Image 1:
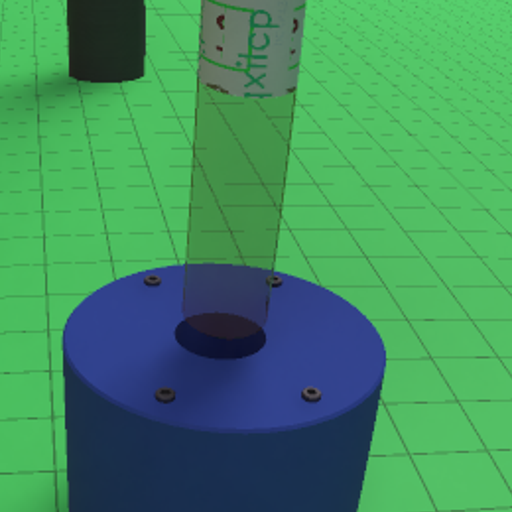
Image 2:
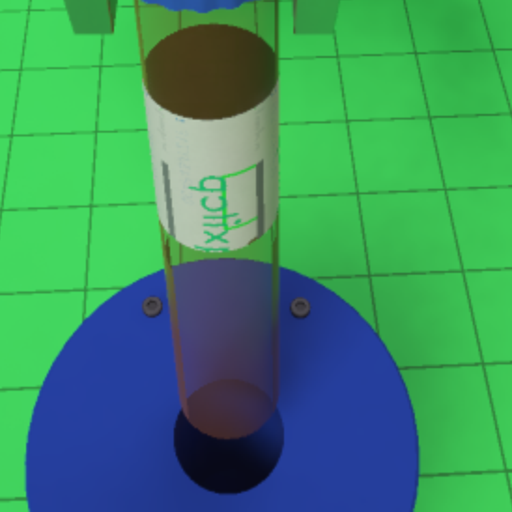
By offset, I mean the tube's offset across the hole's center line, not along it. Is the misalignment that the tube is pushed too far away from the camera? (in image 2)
Yes
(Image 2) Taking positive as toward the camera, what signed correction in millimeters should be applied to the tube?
+5 mm
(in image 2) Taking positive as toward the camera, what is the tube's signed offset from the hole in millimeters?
-5 mm
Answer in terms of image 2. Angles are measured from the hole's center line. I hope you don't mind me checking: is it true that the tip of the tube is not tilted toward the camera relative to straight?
No
